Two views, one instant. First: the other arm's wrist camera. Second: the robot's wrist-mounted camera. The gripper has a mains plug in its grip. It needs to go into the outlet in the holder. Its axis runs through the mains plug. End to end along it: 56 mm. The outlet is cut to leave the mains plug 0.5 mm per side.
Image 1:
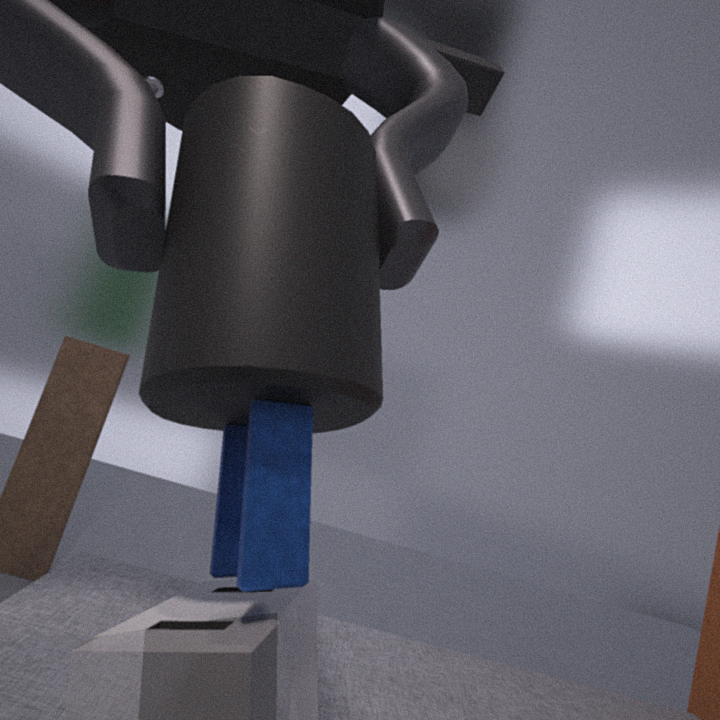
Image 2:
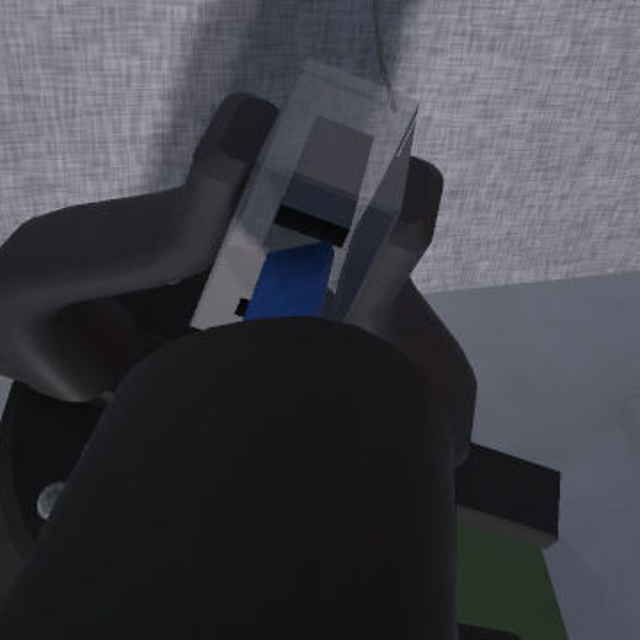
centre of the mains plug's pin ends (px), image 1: (254, 581)
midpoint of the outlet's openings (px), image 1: (221, 605)
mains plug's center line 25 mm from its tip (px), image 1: (268, 353)
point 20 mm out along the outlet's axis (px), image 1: (228, 411)
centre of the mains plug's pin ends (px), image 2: (318, 304)
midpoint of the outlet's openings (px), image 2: (290, 273)
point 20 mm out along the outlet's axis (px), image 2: (231, 447)
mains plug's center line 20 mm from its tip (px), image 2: (277, 474)
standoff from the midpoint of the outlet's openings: 0.0023 m
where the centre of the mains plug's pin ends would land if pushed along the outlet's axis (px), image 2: (322, 288)
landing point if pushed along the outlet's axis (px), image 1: (253, 606)

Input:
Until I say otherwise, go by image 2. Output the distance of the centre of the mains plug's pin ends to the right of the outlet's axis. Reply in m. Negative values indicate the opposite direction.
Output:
+0.0036

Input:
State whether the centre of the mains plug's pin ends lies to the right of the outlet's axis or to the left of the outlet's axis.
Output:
right

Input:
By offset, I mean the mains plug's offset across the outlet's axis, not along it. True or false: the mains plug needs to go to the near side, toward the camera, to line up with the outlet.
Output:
True

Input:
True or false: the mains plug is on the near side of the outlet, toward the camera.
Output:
False

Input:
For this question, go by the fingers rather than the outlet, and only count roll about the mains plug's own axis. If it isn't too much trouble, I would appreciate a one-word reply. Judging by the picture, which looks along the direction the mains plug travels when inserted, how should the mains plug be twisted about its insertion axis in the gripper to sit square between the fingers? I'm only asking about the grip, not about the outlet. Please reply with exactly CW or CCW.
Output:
CW

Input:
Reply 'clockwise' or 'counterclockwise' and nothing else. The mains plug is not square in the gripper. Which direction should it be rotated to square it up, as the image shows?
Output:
clockwise

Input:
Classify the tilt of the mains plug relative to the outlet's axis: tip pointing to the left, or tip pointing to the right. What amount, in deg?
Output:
left, 1 degree

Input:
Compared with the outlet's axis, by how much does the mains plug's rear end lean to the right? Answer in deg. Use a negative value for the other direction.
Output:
+1

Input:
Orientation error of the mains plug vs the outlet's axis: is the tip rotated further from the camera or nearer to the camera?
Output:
further

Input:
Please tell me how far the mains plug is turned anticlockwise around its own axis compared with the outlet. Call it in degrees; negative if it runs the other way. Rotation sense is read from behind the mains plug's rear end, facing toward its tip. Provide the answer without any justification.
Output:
+35

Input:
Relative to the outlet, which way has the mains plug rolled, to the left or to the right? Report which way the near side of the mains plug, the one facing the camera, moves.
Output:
left
